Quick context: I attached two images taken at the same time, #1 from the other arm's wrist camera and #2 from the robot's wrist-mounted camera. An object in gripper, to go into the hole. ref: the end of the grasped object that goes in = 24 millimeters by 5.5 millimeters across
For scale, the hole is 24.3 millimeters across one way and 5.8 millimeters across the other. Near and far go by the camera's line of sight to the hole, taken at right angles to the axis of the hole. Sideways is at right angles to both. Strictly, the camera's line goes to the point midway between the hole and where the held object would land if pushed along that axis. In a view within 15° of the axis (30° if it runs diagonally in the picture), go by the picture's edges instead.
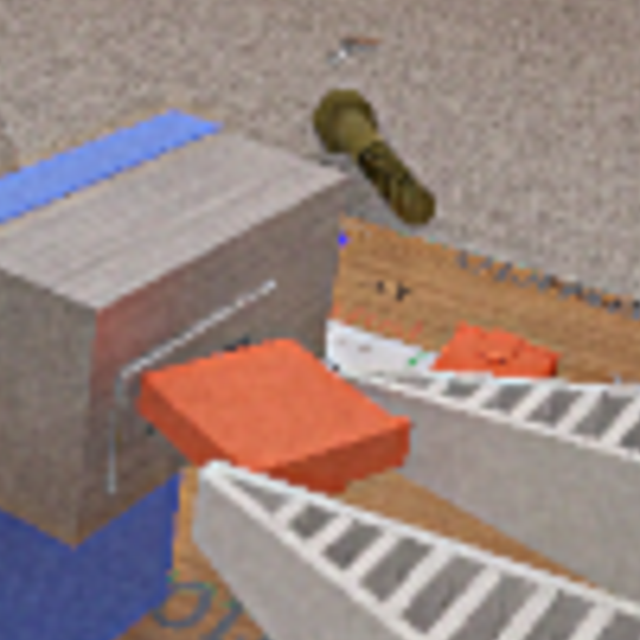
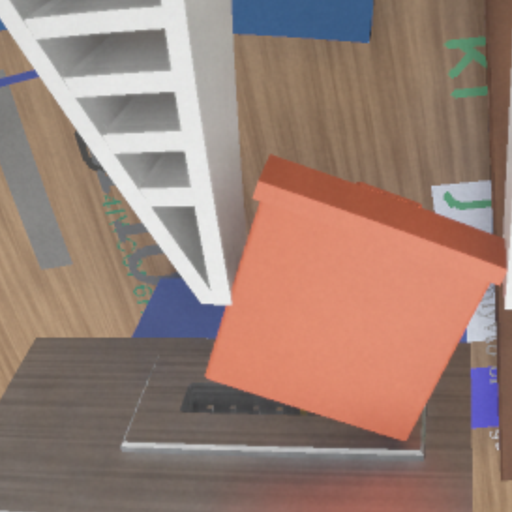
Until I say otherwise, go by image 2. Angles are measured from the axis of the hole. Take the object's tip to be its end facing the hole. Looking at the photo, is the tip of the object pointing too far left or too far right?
It's pointing too far left.
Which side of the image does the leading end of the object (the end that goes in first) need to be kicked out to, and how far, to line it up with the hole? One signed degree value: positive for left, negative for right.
-21°
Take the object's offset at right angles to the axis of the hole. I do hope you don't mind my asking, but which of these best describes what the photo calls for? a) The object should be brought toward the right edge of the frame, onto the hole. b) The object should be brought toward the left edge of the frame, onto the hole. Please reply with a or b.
b
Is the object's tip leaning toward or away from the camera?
It's leaning away from the camera.
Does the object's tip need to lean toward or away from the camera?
It needs to lean toward the camera.
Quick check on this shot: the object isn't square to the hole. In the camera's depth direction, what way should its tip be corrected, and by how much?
Toward the camera, 6°
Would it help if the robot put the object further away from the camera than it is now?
Yes
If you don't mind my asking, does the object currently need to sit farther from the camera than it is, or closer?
farther
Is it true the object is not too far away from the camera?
Yes
